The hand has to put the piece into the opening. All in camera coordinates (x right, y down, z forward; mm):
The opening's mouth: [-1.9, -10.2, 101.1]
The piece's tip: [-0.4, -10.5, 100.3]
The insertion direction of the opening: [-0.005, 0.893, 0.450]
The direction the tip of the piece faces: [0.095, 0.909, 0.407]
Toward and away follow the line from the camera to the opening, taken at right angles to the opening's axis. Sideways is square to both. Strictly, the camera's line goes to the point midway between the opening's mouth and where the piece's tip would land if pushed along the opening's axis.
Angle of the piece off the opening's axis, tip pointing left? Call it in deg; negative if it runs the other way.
-6
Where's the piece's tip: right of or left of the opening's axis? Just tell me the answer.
right
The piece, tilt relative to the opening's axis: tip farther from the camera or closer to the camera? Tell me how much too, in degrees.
3° closer
